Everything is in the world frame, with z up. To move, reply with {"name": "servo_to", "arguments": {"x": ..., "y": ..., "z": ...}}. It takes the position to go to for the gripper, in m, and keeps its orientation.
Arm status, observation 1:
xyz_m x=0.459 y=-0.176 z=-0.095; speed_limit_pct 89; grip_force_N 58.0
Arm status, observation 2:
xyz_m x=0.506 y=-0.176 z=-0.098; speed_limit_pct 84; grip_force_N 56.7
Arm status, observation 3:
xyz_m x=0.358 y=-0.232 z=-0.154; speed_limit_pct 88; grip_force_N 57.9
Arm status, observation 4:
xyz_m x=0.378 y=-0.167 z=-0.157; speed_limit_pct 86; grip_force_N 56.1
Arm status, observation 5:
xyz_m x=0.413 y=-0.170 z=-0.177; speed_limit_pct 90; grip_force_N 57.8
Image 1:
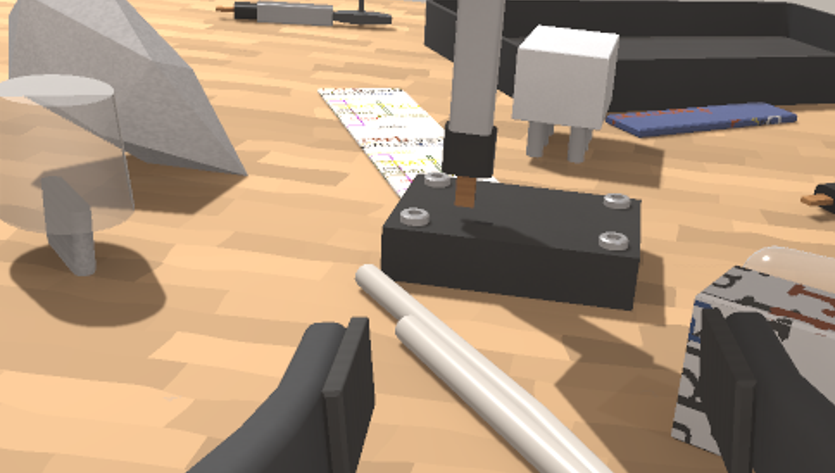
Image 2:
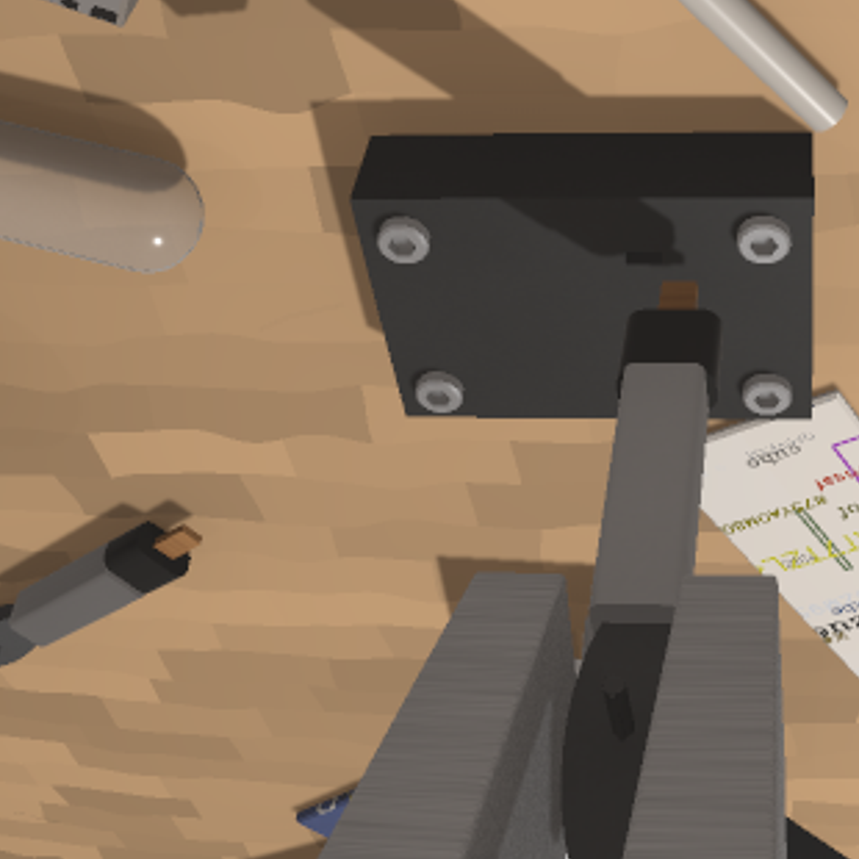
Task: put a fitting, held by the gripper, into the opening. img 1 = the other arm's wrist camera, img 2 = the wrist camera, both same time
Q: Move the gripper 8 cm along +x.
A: {"name": "servo_to", "arguments": {"x": 0.493, "y": -0.170, "z": -0.177}}
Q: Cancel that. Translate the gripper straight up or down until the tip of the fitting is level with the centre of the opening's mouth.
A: {"name": "servo_to", "arguments": {"x": 0.413, "y": -0.170, "z": -0.180}}
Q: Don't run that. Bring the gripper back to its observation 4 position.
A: {"name": "servo_to", "arguments": {"x": 0.378, "y": -0.167, "z": -0.157}}
